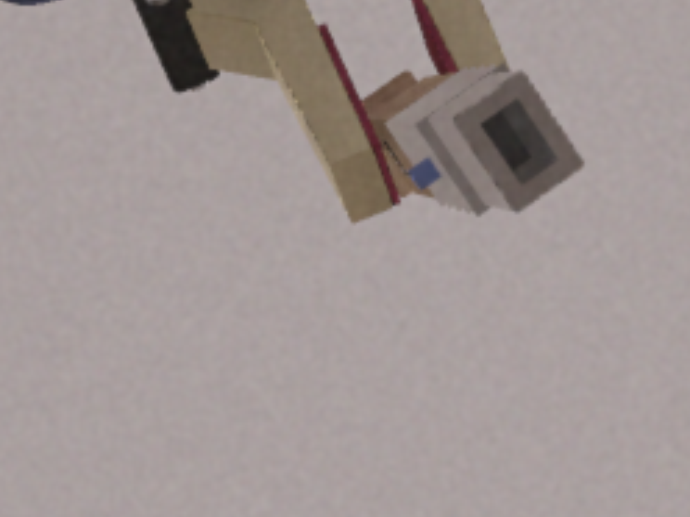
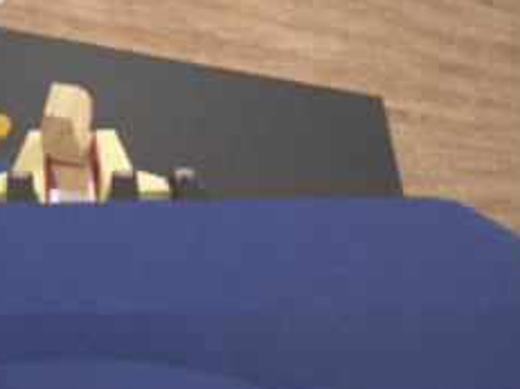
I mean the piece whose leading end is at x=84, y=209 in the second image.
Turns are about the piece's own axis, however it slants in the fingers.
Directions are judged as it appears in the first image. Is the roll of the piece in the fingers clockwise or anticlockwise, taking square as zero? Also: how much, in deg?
13° anticlockwise

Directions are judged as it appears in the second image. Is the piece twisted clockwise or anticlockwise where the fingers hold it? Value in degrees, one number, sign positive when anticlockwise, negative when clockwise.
-13

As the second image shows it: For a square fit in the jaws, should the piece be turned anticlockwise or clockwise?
Anticlockwise
